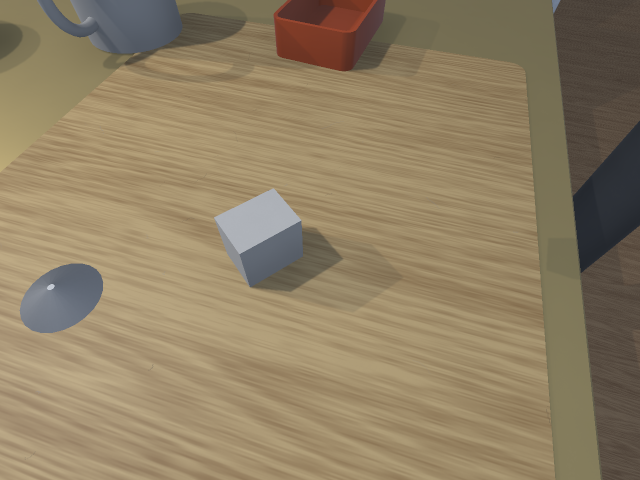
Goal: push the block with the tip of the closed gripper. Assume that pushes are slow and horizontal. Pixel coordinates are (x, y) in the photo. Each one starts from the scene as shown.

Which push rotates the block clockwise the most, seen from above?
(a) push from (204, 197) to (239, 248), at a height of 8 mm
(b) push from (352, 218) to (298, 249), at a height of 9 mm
(b)

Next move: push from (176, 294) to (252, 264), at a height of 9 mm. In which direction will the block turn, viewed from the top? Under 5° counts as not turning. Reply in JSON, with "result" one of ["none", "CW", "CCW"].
{"result": "CCW"}

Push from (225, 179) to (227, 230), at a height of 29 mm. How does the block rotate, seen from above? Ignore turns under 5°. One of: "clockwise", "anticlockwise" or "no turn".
anticlockwise

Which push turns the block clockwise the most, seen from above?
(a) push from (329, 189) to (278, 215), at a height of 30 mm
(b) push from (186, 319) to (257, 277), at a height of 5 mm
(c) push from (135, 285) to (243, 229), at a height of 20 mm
(c)
